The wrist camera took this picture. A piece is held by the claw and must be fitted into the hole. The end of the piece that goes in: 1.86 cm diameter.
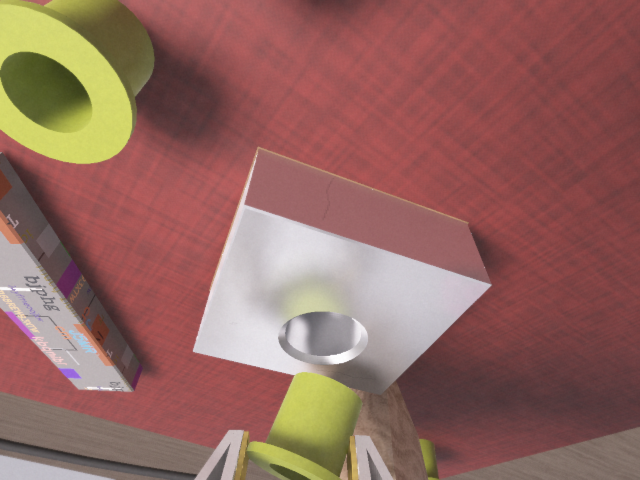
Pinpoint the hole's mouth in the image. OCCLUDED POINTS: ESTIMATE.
[323, 340]
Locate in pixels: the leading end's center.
[327, 391]
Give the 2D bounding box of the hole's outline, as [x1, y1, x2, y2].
[284, 315, 361, 361]
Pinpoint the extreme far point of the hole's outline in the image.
[322, 361]
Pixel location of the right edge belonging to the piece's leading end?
[362, 404]
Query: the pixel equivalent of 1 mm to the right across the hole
4.0
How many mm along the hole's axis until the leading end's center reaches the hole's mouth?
7.4 mm
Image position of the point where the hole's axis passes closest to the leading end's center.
[322, 366]
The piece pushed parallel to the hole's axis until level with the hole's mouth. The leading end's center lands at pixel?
[327, 365]
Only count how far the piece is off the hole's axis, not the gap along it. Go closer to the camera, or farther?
Closer.
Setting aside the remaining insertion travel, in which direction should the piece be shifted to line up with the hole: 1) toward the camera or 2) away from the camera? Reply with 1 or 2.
1
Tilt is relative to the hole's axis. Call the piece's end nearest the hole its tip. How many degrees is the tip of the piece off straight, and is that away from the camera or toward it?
8.6°, toward the camera
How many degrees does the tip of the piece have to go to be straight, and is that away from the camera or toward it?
8.6°, away from the camera
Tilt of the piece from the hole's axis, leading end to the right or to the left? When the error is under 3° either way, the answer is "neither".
Right
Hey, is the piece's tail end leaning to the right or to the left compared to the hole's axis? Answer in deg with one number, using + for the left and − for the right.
+20.2
